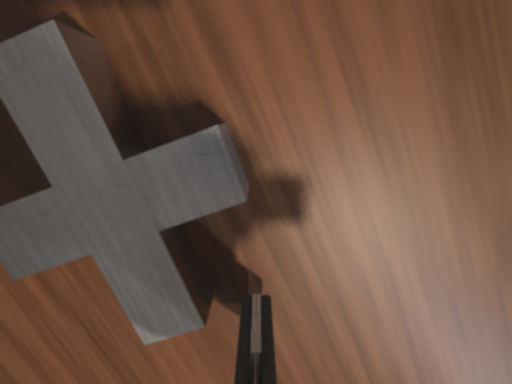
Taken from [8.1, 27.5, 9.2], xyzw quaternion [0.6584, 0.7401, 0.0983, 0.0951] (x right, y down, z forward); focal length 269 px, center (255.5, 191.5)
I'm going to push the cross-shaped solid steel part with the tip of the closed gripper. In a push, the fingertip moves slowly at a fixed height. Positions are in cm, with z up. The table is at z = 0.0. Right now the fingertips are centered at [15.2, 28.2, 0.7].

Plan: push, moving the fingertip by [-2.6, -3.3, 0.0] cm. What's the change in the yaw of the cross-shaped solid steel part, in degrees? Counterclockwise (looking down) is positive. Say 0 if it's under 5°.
-12
